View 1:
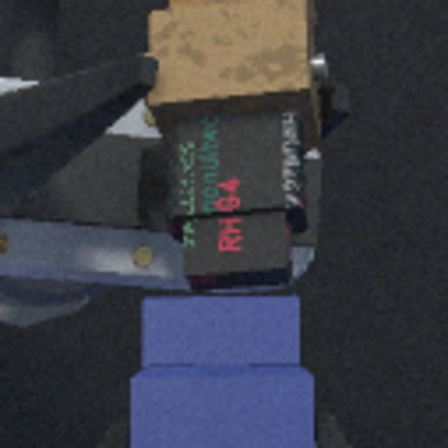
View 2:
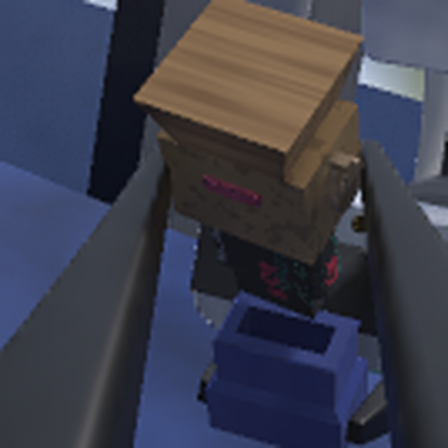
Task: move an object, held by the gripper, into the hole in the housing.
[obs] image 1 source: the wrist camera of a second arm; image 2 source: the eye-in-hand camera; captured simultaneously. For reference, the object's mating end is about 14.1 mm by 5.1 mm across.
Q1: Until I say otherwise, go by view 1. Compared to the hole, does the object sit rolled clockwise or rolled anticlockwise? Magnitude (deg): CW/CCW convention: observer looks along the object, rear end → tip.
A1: Clockwise, 8.6 degrees
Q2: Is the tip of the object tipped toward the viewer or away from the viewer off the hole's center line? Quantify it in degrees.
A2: Toward, 9.0 degrees
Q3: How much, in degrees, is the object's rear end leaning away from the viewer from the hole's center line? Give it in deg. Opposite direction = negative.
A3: 9.0
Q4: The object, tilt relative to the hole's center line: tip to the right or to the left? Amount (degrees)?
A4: Left, 0.4 degrees
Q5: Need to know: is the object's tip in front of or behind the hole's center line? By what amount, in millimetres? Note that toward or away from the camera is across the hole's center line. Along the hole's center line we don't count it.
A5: In front, 5 mm
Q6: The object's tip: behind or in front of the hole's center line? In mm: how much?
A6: In front, 5 mm
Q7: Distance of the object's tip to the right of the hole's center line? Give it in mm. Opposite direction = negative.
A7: 2
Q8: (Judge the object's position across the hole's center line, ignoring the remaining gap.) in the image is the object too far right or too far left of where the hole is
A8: too far right
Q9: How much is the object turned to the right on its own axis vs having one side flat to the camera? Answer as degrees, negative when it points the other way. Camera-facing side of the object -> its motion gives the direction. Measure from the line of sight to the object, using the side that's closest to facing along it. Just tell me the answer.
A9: -9.3
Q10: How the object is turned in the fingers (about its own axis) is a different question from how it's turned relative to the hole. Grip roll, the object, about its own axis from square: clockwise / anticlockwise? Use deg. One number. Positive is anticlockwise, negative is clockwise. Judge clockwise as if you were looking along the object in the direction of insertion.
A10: -28.7
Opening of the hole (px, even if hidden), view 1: (222, 308)
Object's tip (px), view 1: (238, 279)
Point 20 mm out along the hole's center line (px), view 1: (220, 173)
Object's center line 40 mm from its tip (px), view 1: (236, 42)
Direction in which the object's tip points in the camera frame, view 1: [0.01, 0.93, -0.36]
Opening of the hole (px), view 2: (286, 329)
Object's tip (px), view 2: (282, 293)
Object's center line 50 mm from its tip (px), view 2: (251, 75)
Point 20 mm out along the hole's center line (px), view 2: (282, 240)
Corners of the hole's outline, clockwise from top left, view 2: (248, 305), (337, 327), (324, 355), (235, 332)
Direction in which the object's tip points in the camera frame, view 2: [0.08, 0.69, 0.72]
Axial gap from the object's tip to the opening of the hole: 2 mm
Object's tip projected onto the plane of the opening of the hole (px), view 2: (283, 304)
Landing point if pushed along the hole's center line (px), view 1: (238, 297)
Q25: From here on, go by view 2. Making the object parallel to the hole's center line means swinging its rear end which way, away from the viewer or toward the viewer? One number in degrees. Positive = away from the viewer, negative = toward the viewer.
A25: 8.3
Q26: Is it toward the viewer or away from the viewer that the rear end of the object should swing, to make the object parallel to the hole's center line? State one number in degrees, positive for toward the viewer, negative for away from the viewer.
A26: -8.3
